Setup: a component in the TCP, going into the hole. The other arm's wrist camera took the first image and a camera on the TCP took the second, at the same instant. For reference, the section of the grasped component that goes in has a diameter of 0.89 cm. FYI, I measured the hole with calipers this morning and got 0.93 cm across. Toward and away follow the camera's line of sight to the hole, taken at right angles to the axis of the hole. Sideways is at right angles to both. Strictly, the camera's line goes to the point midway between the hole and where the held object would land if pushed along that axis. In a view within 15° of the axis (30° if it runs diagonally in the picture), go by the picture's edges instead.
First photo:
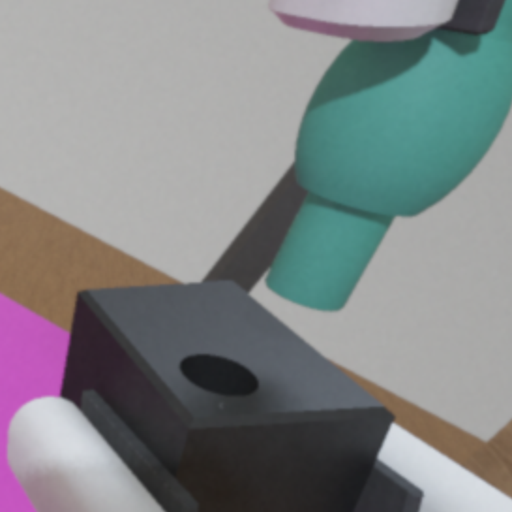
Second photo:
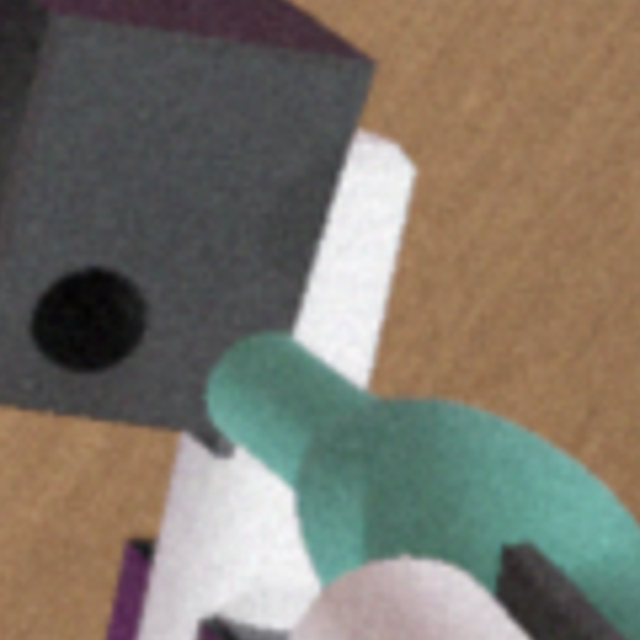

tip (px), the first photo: [302, 294]
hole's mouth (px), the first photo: [218, 374]
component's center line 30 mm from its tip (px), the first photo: [424, 66]
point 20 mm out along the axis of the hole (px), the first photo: [256, 245]
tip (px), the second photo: [258, 384]
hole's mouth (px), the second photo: [88, 321]
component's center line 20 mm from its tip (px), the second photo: [431, 522]
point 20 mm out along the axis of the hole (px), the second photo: [173, 441]
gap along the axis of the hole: 11.2 mm
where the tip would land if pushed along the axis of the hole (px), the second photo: [205, 320]
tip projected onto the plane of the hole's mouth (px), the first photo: [279, 363]
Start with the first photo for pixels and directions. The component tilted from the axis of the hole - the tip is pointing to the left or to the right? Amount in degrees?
left, 8°
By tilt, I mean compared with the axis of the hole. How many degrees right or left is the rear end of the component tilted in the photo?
8° right.
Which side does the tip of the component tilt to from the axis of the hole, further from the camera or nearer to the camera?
nearer
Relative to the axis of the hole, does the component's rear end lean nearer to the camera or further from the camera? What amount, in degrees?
further, 8°
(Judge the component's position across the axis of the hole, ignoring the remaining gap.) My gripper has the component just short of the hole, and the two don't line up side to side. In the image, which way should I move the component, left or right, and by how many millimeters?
Left, 6.1 mm
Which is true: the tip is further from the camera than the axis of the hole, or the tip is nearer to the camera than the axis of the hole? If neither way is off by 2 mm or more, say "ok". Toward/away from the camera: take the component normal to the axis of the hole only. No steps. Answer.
further
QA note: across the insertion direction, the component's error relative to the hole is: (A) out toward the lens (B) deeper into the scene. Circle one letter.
B
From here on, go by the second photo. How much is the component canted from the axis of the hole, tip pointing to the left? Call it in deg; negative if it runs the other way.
8
